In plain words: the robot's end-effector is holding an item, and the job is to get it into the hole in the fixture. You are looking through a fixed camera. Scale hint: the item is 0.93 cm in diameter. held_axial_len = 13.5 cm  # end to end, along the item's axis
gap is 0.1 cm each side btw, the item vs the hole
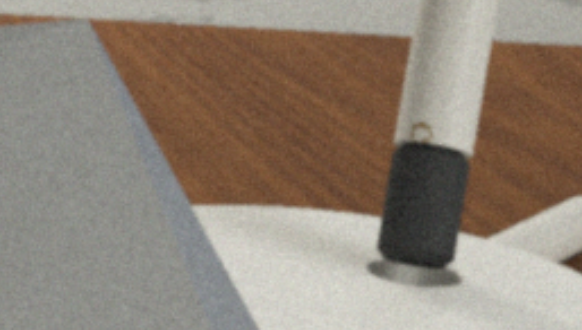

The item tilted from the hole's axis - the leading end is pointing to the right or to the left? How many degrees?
3 deg left
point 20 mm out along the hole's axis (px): (435, 107)
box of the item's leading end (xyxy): [383, 255, 444, 269]
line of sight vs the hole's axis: 75 deg
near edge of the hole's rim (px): (413, 285)
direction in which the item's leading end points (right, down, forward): [-0.16, 0.96, -0.22]
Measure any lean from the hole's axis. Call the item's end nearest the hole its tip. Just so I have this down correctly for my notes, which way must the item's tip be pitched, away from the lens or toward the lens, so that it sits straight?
Away
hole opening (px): (415, 272)
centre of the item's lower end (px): (413, 262)
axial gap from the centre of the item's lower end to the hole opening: 1.6 mm
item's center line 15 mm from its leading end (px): (435, 138)
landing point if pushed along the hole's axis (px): (412, 275)
